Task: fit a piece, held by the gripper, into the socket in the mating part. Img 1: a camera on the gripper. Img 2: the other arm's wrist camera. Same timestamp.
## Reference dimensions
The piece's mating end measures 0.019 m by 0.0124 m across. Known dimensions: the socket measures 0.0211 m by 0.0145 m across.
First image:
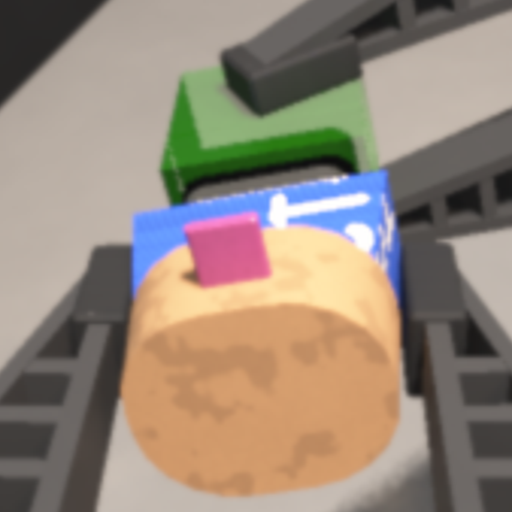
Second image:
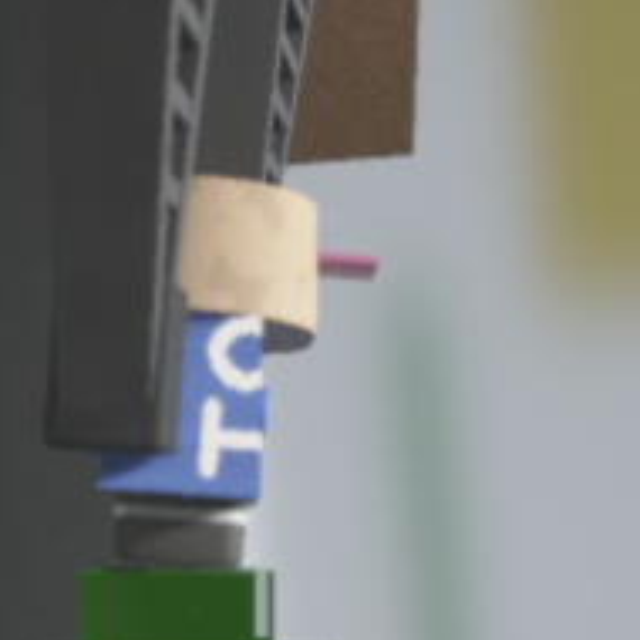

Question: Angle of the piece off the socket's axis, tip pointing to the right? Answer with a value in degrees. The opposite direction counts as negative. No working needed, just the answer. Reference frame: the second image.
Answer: -4
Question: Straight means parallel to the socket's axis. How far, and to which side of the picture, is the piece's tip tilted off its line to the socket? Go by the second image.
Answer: 4° to the left
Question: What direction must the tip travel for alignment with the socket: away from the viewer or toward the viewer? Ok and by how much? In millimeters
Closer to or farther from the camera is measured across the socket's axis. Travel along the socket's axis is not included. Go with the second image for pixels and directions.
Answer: 0 mm
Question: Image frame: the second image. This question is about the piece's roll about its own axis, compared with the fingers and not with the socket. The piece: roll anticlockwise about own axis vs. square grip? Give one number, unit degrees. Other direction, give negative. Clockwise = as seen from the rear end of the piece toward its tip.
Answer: +11
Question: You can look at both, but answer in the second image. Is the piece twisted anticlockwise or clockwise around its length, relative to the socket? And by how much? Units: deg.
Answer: 0°
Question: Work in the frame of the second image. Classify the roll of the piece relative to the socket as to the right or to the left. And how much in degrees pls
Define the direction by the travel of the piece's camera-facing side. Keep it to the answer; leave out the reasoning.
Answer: 0°
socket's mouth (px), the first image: x=276, y=216
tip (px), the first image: x=272, y=219
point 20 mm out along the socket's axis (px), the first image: x=270, y=319
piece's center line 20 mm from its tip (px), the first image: x=266, y=312
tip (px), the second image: x=180, y=562
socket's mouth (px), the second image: x=181, y=568
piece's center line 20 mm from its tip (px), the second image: x=194, y=363
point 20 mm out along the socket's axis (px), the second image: x=181, y=368
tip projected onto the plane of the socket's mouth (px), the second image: x=180, y=568
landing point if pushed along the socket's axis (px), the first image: x=273, y=217
